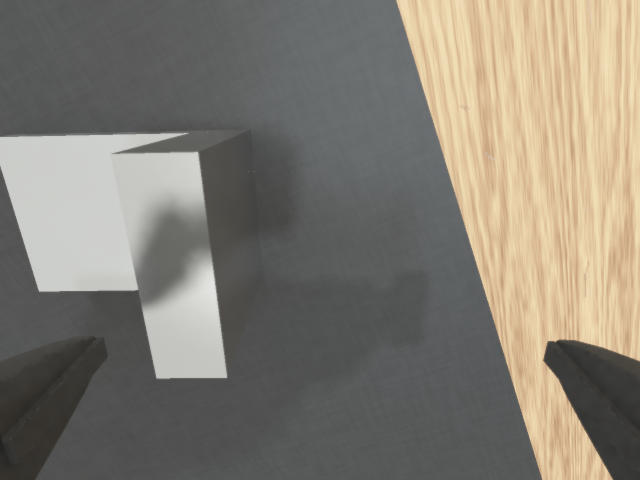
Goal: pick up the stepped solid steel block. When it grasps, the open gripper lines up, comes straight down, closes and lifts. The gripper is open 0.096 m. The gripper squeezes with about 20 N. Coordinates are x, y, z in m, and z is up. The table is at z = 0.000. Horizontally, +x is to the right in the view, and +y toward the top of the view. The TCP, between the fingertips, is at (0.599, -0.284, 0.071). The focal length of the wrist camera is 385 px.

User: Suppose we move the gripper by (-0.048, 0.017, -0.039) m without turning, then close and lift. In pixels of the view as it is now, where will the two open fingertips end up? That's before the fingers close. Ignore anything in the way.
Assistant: (4, 219) and (324, 220)

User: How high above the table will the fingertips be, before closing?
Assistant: 0.033 m

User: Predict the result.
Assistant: It's held firmly, and lifts cleanly.
